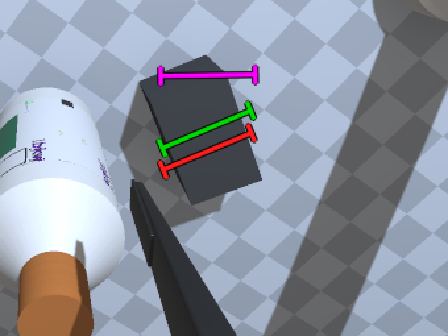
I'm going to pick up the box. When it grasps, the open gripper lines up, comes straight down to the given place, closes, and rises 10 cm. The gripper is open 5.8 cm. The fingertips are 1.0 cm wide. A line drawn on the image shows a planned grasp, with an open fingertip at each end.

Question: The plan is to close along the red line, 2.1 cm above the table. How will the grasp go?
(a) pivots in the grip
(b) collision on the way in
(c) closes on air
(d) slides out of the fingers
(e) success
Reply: e
